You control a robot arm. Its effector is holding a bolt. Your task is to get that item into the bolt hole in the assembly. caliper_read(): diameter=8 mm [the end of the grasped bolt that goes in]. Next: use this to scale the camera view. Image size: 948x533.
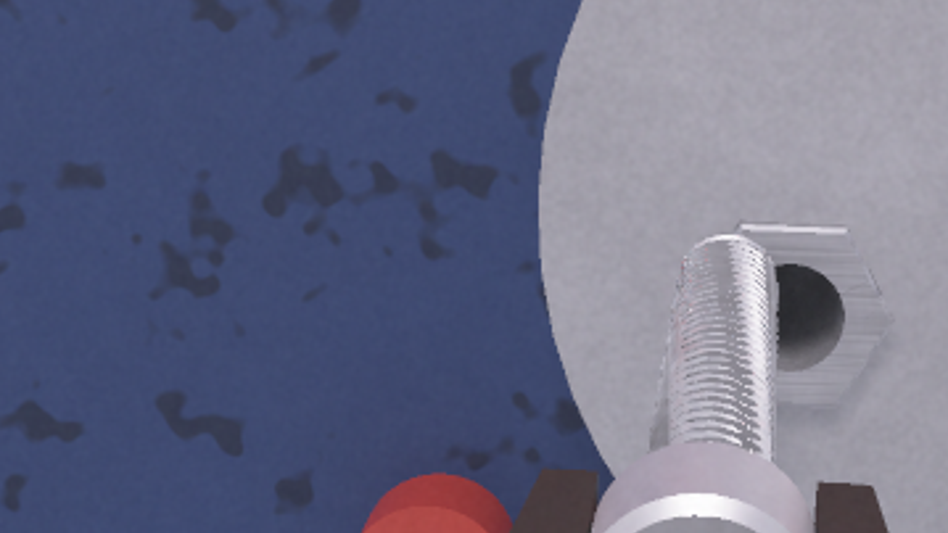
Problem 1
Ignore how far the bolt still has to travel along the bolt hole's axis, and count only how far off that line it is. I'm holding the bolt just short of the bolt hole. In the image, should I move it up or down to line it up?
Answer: down
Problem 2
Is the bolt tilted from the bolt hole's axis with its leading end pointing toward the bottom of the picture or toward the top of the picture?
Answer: up
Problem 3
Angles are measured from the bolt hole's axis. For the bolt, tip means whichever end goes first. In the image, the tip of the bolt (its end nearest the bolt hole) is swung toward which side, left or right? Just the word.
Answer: right
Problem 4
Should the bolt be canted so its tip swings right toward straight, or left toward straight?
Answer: Left
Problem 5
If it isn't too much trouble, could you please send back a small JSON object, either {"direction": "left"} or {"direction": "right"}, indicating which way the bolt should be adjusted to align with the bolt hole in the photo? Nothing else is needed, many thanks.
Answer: {"direction": "right"}
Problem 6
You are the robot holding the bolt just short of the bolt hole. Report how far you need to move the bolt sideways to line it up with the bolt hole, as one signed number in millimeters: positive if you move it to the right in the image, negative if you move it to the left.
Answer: +5.5 mm
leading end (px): (727, 279)
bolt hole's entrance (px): (789, 318)
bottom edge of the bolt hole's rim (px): (789, 371)
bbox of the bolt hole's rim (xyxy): [734, 264, 844, 371]
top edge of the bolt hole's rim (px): (789, 264)
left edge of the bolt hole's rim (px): (734, 319)
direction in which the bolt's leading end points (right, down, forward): [-0.01, -0.33, 0.94]
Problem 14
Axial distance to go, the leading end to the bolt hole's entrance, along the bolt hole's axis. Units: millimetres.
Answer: Can't tell exactly from nearly end-on: roughly 1 to 17 mm. A look from the side would settle it.
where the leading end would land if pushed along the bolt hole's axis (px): (724, 259)
